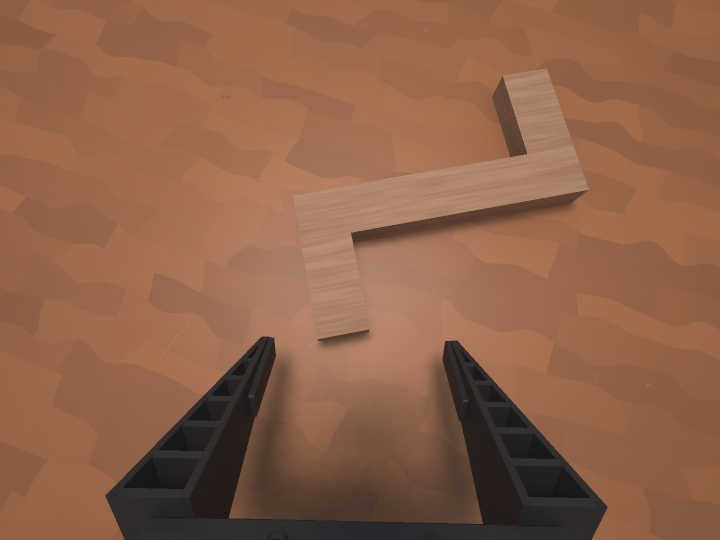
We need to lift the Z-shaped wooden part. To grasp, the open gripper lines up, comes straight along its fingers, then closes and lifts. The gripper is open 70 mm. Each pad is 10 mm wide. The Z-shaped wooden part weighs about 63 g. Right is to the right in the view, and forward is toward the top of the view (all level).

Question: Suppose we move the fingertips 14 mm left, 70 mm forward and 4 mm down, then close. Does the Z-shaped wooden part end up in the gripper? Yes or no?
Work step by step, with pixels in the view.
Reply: Open fingertips: (255, 194) and (404, 197)
Their height above the table: 30 mm
Way in: clear.
Between the pads: nothing. They close 12 mm short of it.
Answer: No

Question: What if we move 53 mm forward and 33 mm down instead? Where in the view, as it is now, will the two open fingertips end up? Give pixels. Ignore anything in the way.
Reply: (293, 246) and (425, 249)

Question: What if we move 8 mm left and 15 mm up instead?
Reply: (245, 344) and (430, 348)

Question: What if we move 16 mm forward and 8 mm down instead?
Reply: (280, 311) and (438, 314)

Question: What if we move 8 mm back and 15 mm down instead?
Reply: (281, 364) and (437, 368)

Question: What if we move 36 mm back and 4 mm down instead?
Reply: (272, 437) and (445, 441)
